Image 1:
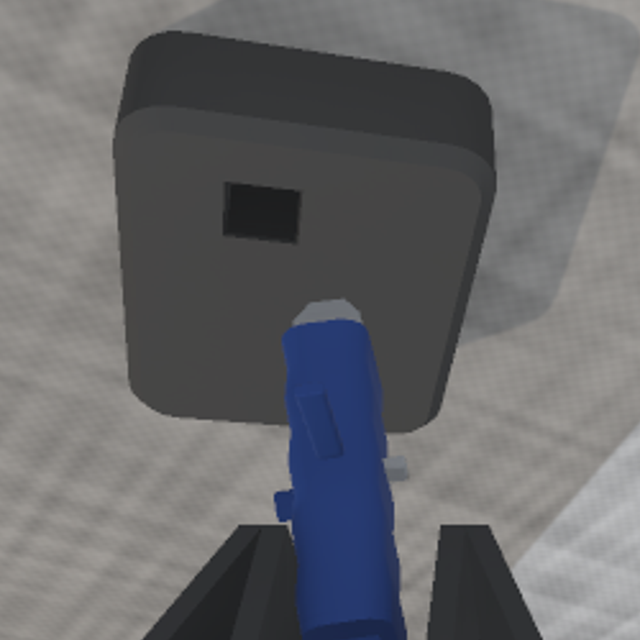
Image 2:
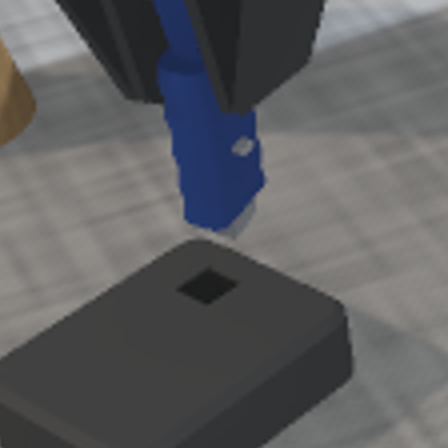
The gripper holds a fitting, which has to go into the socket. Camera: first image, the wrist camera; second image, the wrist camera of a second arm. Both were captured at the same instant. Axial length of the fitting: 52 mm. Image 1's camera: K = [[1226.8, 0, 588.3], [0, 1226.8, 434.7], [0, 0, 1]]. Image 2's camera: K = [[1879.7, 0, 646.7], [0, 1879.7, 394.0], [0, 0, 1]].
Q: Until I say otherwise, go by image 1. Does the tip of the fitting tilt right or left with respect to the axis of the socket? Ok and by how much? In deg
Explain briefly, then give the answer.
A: Tip at (329, 310)
20 mm back along its center line: (345, 515)
If it were straight, that would be at (320, 505)
The difference has a component of 26.8 px right
At about 13.14 px/mm, that's 26.8 / 13.14 = 2.0 mm
Its rear end leans asin(2.0 / 20) = 6° that way, so its tip points left
Final answer: left, 6 degrees
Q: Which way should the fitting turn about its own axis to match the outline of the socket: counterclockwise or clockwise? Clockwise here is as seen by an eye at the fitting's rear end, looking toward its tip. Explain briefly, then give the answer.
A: Across its tip, its midline runs from (313, 312) to (346, 308)
Matched to the socket, that would run from (312, 310) to (346, 311)
So it's rolled about 14° counterclockwise
Final answer: clockwise
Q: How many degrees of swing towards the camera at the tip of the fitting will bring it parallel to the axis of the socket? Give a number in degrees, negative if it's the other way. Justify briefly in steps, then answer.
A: Tip at (329, 310)
20 mm back along its center line: (345, 515)
If it were straight, that would be at (320, 505)
The difference has a component of 9.7 px farther from the camera
At about 6.97 px/mm, that's 9.7 / 6.97 = 1.4 mm
Its rear end leans asin(1.4 / 20) = 4° that way, so its tip points closer to the camera
Final answer: -4
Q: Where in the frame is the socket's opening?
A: (262, 213)
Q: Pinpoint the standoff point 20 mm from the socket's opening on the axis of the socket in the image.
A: (245, 386)
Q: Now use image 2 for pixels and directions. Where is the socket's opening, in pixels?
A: (208, 285)
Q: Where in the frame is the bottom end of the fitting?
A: (231, 231)
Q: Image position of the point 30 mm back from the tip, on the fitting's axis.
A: (200, 55)
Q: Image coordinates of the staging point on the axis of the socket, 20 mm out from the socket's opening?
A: (184, 169)
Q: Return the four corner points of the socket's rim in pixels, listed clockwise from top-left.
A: (177, 289), (209, 267), (239, 282), (207, 304)
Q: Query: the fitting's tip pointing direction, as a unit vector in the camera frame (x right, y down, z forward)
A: [-0.03, 0.69, 0.73]
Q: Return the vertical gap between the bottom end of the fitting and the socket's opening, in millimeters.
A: 11.7 mm
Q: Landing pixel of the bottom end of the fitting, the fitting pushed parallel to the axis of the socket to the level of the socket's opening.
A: (244, 297)
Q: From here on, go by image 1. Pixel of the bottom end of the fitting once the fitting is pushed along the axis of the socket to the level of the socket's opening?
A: (334, 215)
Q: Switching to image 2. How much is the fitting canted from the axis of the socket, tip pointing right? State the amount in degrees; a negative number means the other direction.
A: 0
